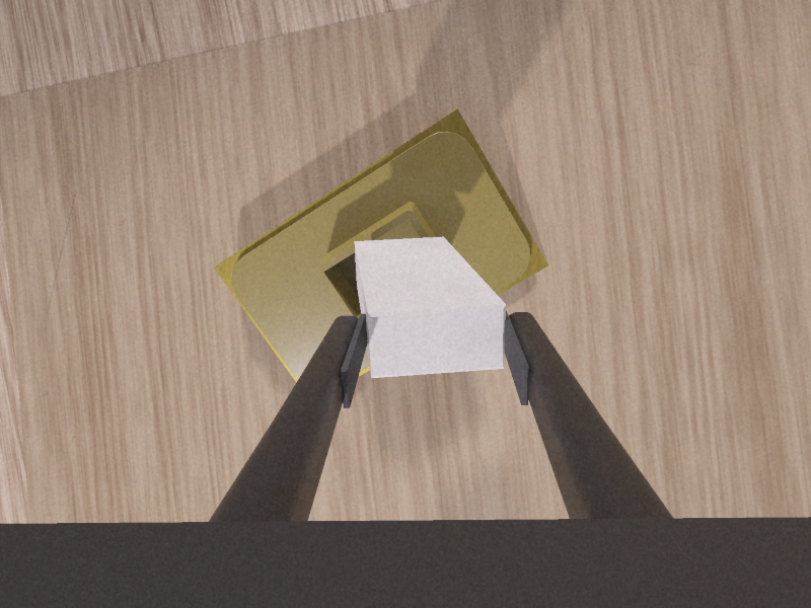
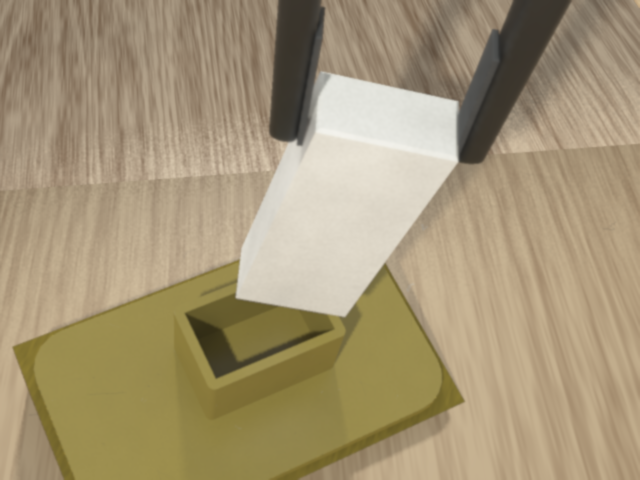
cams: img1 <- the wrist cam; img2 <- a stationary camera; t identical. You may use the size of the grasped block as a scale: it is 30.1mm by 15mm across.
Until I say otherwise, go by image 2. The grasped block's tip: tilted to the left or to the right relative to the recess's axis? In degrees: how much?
8 deg left
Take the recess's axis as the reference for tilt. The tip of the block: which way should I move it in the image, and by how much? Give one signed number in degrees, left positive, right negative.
-8°
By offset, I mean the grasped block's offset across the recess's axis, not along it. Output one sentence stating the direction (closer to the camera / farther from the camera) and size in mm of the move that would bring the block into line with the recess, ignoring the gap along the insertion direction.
Move it 6.9 mm closer to the camera.
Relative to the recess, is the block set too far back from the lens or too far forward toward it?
Too far back from the lens, 6.9 mm.
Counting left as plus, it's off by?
-6.8 mm
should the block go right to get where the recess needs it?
no
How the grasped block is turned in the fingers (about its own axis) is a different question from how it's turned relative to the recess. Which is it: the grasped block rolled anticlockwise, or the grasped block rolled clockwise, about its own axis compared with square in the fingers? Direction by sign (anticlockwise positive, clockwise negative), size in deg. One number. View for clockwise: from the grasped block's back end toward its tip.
0
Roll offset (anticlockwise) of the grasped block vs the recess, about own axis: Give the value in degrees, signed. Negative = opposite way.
-30
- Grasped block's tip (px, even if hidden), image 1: [399, 260]
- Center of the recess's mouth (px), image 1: [381, 270]
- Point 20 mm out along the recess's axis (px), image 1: [377, 284]
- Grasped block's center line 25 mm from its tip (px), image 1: [408, 278]
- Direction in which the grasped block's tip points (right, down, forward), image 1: [-0.11, -0.29, 0.95]
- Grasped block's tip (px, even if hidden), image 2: [292, 283]
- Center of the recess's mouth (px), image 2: [260, 321]
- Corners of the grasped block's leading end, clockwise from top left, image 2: [243, 252], [344, 270], [341, 314], [238, 297]
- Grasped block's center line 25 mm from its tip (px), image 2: [316, 242]
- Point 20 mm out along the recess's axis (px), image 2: [265, 289]
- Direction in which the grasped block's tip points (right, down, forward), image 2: [-0.26, 0.45, 0.86]
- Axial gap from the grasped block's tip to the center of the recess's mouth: 12.9 mm
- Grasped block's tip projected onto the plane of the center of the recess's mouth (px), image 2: [288, 303]
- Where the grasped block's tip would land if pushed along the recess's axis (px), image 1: [401, 252]
